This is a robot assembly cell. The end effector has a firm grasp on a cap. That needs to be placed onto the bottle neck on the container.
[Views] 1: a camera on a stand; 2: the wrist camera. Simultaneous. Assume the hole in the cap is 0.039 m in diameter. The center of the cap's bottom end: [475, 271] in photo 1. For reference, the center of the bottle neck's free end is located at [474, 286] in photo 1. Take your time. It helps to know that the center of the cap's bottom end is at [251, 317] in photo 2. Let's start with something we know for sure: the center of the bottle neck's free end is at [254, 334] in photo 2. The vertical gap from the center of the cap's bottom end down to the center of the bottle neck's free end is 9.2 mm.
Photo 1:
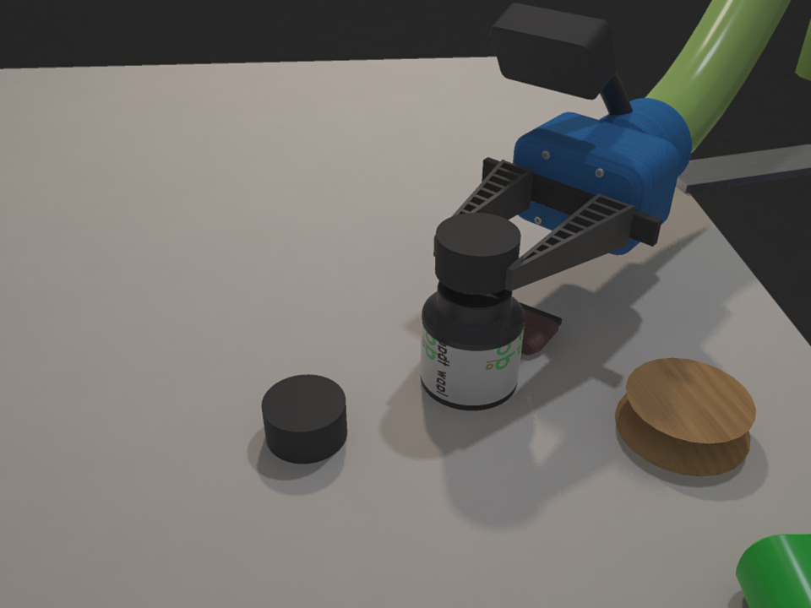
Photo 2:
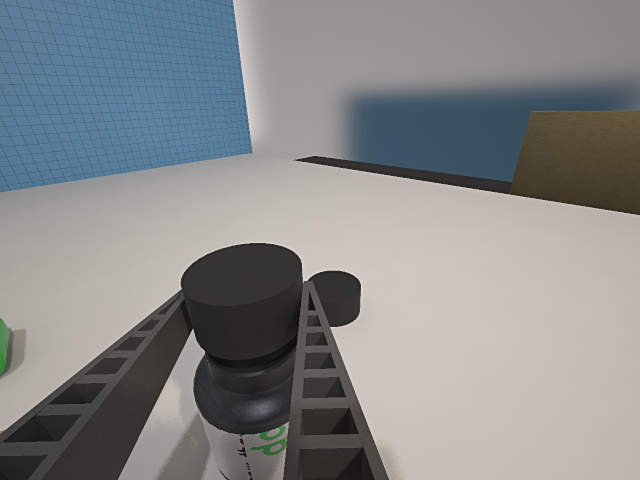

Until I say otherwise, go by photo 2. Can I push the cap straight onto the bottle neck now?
Yes. It's lined up and straight, so guide it straight on.
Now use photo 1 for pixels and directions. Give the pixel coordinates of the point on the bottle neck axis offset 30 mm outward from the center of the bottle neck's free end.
[478, 236]
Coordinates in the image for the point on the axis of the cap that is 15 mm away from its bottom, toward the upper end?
[477, 246]
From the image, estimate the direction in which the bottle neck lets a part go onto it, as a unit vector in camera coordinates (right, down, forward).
[0.00, 0.81, 0.59]
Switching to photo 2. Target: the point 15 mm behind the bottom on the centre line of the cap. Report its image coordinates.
[246, 285]
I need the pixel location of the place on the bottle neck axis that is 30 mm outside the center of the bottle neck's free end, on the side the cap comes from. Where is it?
[243, 272]
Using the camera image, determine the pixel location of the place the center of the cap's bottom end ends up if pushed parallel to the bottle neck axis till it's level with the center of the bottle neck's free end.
[254, 334]
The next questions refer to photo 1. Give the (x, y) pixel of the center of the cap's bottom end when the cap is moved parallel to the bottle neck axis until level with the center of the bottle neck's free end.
[474, 286]
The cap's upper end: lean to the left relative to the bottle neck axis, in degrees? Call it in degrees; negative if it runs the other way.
+0.3
